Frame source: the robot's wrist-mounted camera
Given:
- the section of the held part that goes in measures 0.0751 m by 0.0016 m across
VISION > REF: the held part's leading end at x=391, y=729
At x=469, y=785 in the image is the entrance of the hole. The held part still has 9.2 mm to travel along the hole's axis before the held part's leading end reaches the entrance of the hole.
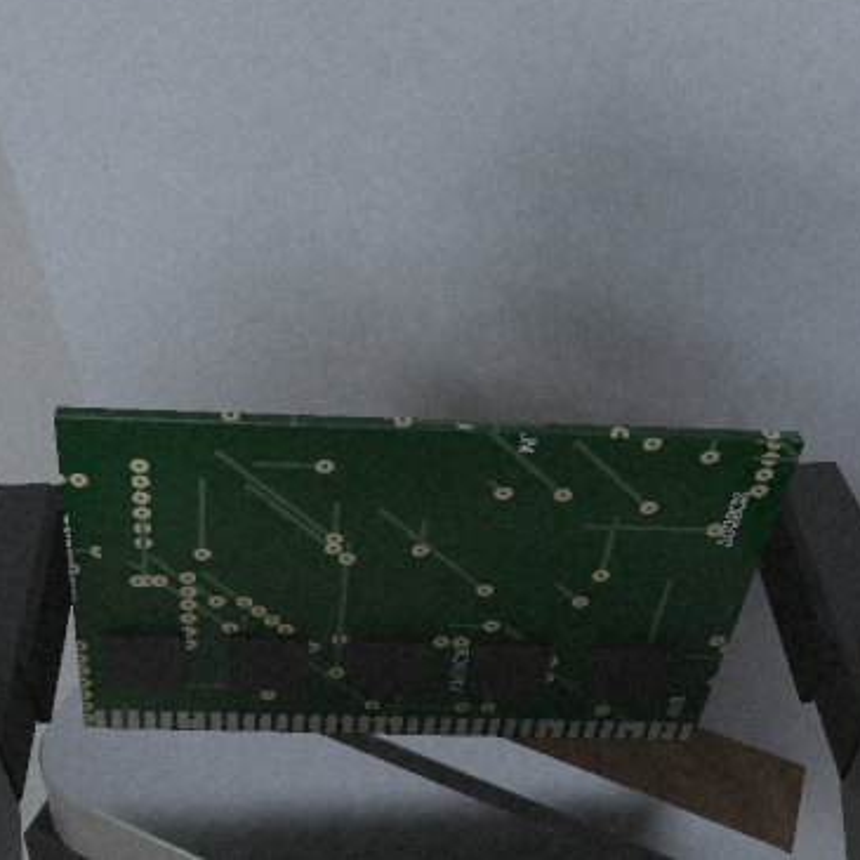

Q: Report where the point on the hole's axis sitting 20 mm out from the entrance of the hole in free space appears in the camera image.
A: x=481, y=693

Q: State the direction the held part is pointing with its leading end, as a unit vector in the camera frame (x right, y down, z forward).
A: [-0.06, 0.81, 0.58]

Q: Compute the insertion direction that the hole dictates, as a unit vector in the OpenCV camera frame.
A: [-0.01, 0.81, 0.59]

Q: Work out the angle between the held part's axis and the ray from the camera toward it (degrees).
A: 33

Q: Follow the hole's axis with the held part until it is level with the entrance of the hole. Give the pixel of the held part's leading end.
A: x=389, y=770

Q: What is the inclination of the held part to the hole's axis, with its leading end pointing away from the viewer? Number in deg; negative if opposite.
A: -1

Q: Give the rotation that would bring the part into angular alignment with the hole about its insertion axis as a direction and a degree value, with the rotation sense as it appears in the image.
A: clockwise 25 deg

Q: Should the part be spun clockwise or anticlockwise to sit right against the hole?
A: clockwise

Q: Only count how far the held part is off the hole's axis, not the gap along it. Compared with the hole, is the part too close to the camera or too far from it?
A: Too far

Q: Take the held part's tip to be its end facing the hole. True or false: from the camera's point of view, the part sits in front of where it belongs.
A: False

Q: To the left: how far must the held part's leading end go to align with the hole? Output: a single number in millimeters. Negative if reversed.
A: -10.4

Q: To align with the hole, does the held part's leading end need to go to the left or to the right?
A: Right
